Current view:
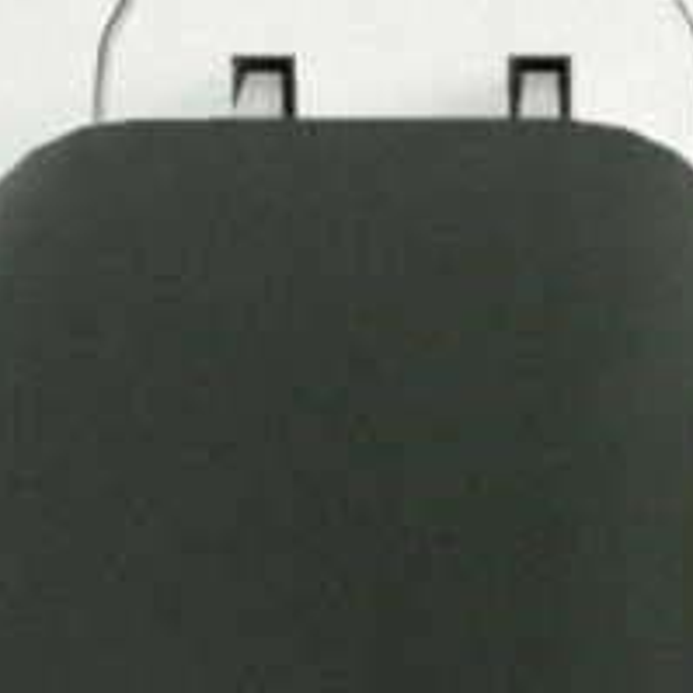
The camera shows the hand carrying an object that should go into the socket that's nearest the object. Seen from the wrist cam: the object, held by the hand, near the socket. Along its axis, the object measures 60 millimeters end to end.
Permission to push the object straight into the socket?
Yes. It's lined up and straight, so push it straight in.
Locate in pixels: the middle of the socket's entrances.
(403, 133)
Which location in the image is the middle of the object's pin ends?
(405, 133)
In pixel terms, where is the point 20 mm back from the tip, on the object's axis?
(359, 341)
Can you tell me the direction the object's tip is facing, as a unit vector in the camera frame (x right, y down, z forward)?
[0.00, -0.25, 0.97]
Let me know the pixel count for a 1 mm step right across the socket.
21.7
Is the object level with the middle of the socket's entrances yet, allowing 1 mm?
yes
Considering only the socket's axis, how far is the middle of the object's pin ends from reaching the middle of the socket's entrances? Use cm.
0.0 cm
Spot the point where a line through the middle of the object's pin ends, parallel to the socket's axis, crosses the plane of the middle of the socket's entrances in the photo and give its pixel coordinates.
(405, 131)
